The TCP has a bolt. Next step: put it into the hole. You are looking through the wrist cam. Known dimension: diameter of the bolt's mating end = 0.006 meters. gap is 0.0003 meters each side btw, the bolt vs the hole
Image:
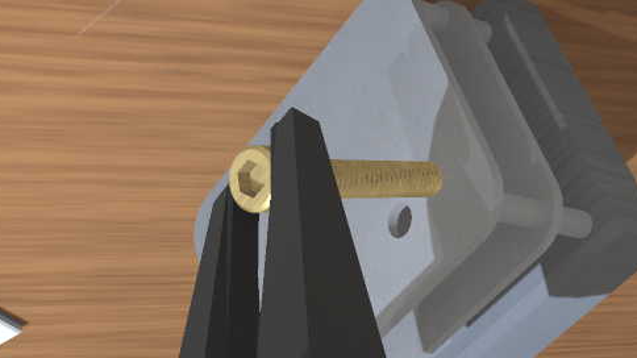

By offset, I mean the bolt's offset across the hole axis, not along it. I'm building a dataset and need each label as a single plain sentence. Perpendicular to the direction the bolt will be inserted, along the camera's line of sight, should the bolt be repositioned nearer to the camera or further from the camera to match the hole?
It should be repositioned further from the camera.
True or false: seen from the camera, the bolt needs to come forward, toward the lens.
False
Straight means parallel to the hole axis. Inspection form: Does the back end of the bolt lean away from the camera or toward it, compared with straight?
The back end leans 16° toward the camera.
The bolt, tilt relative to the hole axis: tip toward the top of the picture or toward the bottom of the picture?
up
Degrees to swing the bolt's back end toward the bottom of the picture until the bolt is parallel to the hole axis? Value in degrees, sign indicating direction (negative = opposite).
-8
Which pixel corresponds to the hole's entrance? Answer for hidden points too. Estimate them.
(399, 220)
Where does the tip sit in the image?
(428, 179)
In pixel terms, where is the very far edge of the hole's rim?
(388, 217)
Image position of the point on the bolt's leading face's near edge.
(443, 181)
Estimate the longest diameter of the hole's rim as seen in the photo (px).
36 px
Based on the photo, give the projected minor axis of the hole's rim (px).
23 px
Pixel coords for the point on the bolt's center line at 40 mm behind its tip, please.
(266, 178)
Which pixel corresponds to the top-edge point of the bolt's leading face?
(430, 162)
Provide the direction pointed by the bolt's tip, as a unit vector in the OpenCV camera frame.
[0.65, 0.01, 0.76]
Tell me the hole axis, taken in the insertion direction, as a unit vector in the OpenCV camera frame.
[0.81, 0.18, 0.56]
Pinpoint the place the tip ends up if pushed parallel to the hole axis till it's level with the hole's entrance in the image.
(475, 190)
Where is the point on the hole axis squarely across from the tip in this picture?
(353, 211)
